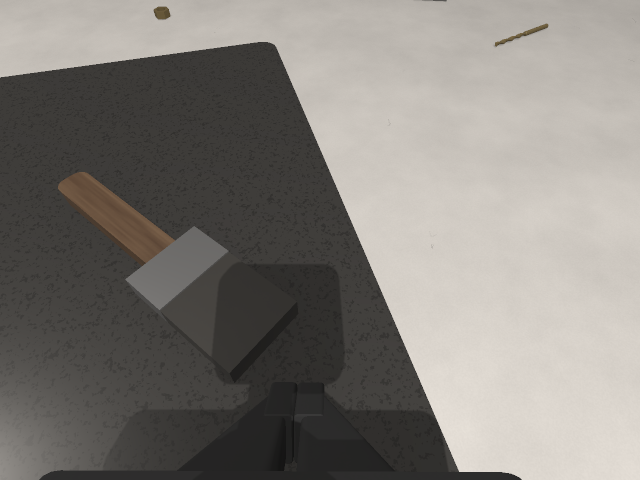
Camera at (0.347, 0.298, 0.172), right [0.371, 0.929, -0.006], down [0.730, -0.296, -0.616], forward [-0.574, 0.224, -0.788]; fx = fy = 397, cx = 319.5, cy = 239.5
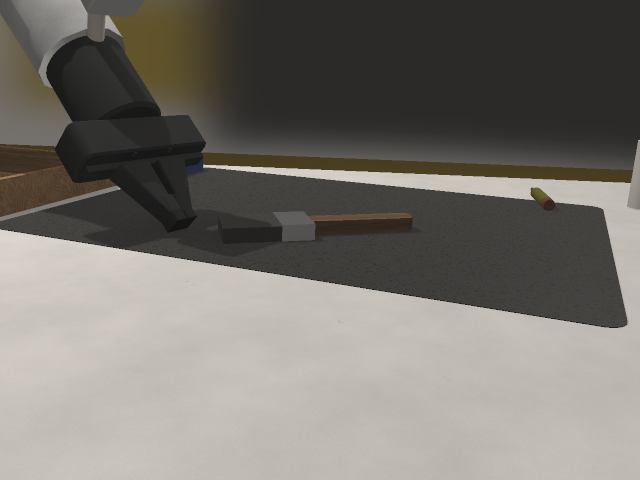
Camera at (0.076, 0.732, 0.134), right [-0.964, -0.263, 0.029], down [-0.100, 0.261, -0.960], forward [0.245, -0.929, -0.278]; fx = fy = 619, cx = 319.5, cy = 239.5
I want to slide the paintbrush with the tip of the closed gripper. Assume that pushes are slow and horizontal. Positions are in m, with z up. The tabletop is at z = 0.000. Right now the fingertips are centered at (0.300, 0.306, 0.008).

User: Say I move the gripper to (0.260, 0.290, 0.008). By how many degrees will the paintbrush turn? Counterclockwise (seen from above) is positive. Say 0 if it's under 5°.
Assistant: 0

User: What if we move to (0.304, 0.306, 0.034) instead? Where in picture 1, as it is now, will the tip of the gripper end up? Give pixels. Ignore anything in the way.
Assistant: (298, 390)
